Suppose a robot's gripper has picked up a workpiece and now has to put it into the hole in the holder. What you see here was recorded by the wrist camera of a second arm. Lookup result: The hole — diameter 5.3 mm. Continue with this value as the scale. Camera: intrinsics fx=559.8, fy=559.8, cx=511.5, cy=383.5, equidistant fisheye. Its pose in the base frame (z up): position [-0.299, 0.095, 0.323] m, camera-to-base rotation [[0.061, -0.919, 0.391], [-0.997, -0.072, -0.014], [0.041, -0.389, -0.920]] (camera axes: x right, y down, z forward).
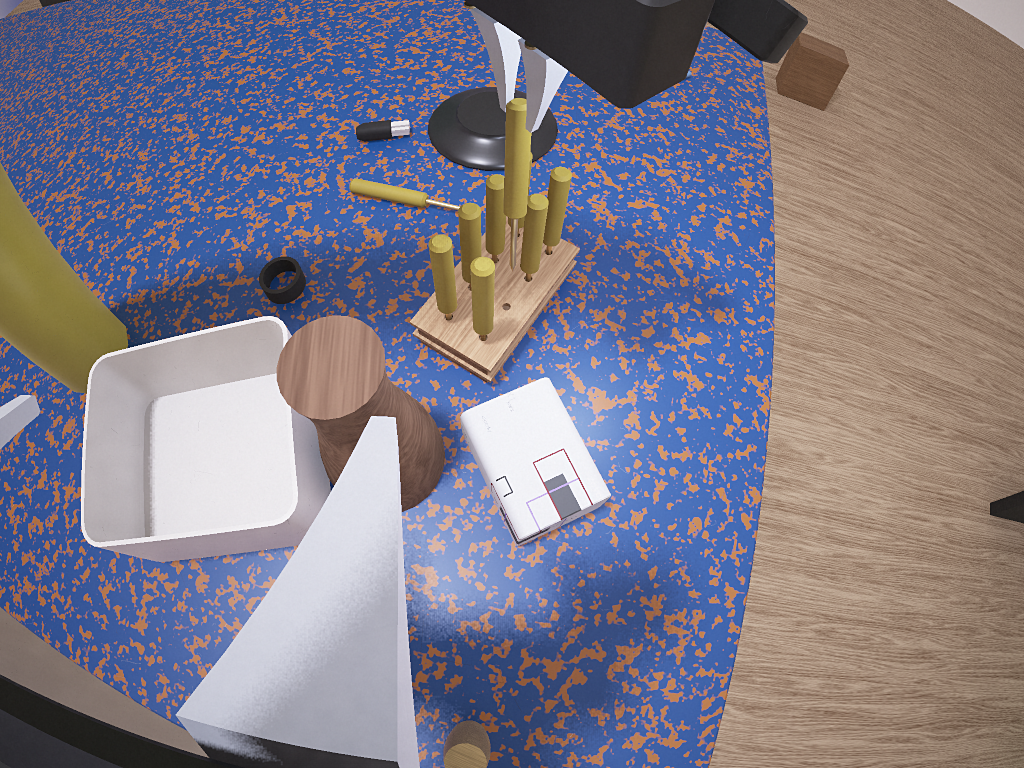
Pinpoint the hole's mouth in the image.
(506, 306)

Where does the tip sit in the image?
(512, 271)

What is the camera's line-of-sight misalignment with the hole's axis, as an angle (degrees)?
31°

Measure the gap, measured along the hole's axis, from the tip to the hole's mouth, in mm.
38 mm

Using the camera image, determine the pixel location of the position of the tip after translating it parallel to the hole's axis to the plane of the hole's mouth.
(510, 306)

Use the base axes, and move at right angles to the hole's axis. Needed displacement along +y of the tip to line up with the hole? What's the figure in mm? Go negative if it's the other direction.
+2

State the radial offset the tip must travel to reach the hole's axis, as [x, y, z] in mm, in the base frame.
[-0.7, 2.1, 0.0]

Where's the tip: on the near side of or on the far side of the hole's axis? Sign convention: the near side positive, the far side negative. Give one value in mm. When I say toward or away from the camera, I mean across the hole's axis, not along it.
-1

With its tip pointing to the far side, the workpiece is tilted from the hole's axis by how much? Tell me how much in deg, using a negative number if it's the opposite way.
-14

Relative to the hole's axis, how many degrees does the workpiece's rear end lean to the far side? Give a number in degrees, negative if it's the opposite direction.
+14

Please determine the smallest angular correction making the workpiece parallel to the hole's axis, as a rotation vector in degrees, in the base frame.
[1, -14, 0]
